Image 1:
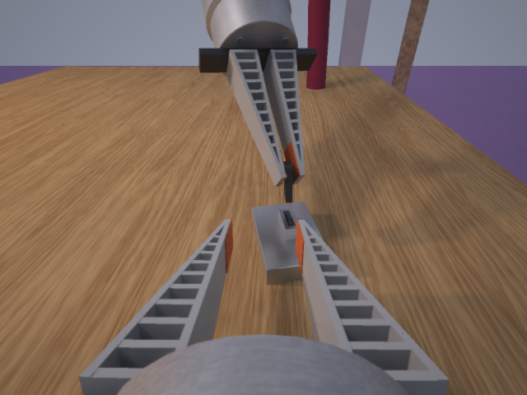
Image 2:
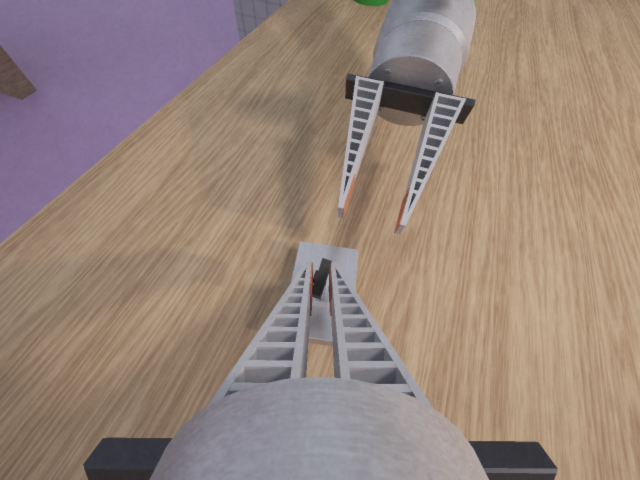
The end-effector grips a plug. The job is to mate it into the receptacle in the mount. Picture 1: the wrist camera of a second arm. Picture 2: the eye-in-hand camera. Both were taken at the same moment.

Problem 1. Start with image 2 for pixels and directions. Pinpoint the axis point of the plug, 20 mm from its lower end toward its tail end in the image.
[321, 278]
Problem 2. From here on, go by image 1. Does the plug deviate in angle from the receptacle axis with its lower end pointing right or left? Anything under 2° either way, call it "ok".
right
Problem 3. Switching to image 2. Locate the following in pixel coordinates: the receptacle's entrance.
[322, 284]
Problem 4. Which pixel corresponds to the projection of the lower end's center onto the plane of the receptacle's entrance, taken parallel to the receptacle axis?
[320, 292]
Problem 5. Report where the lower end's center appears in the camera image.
[321, 284]
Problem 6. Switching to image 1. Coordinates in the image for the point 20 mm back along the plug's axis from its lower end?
[287, 170]
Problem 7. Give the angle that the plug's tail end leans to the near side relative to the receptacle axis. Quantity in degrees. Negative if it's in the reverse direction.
-14
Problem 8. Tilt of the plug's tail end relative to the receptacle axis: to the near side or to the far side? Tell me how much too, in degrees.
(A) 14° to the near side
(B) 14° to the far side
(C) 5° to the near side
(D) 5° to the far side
B
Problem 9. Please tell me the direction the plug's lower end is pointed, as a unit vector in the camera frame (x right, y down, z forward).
[0.04, 0.94, 0.33]
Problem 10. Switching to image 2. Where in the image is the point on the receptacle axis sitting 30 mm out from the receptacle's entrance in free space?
[325, 261]
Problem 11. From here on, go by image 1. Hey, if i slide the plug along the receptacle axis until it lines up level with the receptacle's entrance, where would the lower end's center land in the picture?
[287, 213]
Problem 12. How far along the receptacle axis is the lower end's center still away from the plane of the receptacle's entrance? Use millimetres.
12.6 mm
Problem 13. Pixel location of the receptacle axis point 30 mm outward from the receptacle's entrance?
[291, 180]
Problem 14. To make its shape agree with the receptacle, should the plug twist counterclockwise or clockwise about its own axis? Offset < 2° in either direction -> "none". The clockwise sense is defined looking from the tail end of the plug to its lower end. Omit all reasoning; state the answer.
counterclockwise
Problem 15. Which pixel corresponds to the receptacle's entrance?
[289, 218]
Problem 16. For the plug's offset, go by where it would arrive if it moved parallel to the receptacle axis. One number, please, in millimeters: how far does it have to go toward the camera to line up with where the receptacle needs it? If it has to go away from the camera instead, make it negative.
+5.5 mm
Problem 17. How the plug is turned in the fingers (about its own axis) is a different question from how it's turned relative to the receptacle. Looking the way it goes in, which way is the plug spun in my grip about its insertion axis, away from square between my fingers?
Clockwise
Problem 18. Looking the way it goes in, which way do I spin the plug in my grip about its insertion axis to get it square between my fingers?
Counterclockwise
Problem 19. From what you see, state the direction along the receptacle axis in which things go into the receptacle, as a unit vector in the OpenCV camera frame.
[0.01, 0.83, 0.56]
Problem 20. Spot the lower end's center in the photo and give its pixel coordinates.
[288, 198]
